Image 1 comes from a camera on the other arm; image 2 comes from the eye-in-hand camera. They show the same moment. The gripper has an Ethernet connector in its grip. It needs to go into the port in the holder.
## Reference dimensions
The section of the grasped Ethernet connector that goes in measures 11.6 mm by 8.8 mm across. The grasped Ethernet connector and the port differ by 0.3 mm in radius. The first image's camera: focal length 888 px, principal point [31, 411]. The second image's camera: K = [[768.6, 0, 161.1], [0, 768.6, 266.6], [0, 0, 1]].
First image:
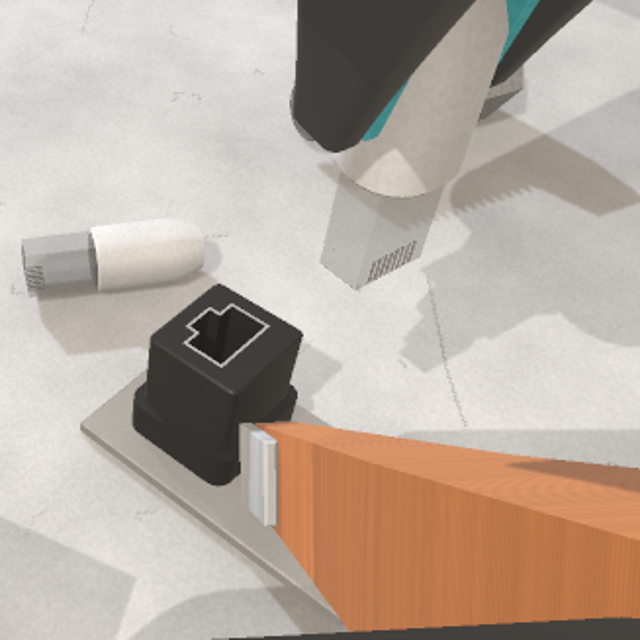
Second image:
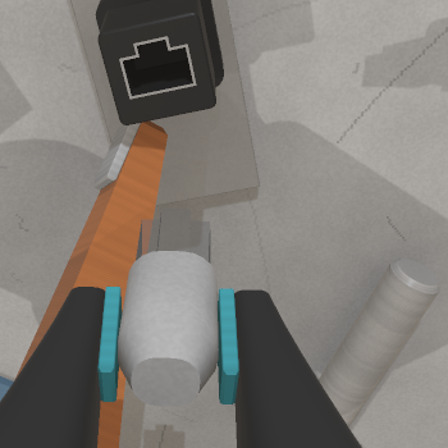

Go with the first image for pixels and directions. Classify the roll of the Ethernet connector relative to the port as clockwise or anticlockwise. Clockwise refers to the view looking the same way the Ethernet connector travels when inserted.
clockwise
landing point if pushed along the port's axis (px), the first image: [324, 397]
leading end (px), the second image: [175, 236]
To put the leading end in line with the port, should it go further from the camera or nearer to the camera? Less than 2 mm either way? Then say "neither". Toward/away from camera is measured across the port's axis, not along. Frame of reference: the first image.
further
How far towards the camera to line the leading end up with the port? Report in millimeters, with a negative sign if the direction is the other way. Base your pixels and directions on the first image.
-9
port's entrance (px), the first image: [226, 334]
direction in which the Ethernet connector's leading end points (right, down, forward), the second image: [0.05, -0.53, 0.85]
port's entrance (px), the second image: [158, 72]
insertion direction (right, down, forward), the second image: [0.03, -0.55, 0.83]
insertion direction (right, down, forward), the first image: [0.04, 0.63, 0.78]
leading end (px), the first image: [369, 261]
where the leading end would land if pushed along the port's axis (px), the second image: [178, 164]
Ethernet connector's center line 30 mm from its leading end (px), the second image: [168, 342]
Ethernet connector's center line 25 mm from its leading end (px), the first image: [418, 90]
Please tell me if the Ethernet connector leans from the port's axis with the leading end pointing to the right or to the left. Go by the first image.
right
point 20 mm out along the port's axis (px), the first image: [243, 243]
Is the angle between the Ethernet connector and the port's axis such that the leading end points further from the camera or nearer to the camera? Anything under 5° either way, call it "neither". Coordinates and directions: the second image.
neither
